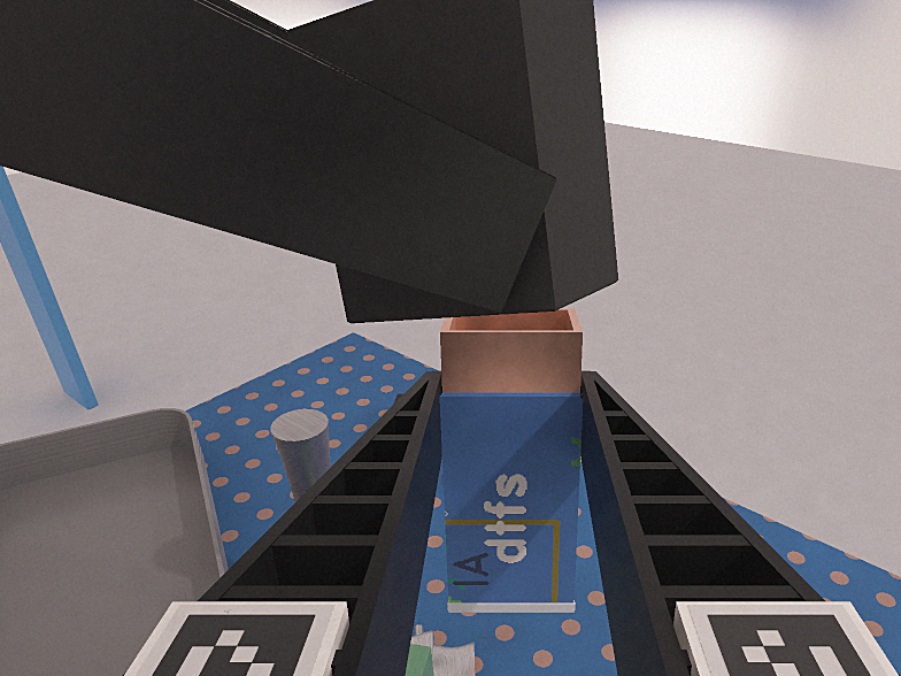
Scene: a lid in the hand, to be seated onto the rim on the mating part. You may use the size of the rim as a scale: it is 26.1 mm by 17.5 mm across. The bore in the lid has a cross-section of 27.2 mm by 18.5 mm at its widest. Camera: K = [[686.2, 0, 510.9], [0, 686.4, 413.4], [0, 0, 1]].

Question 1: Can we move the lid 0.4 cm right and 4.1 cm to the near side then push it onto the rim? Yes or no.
No. That move goes the wrong way. Swing the lid's tail end 8° right and 6° to the near side, pivoting on its leading end. Turn it 27° counterclockwise, as seen from its tail end. Move the lid 0.4 cm right and 4.1 cm to the far side. Then guide it straight on.
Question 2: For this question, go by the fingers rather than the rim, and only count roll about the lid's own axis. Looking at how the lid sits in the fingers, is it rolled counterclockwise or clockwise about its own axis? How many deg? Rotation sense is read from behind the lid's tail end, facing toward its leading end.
Clockwise, 27°
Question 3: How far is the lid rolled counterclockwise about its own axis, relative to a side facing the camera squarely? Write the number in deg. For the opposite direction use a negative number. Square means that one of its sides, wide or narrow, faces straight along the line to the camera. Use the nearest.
-31
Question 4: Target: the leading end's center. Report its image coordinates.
(485, 302)
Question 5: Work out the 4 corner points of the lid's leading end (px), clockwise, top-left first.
(347, 324), (436, 296), (618, 282), (556, 311)
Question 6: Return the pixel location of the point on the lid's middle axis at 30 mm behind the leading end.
(449, 53)
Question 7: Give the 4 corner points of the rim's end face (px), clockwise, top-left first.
(448, 308), (574, 308), (582, 332), (439, 332)
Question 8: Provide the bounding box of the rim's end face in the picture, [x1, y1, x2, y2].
[439, 308, 582, 332]
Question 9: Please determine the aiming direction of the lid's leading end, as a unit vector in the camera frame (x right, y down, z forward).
[0.14, 0.95, 0.28]
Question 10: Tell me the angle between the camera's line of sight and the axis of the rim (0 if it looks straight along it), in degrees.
75°
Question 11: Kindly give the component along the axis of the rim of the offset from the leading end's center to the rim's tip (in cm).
1.3 cm
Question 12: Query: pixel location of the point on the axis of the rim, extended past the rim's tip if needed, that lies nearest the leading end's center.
(511, 250)
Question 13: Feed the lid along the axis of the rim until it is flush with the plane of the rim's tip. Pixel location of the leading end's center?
(487, 396)
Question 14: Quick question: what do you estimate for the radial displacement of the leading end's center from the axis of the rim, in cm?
4.1 cm
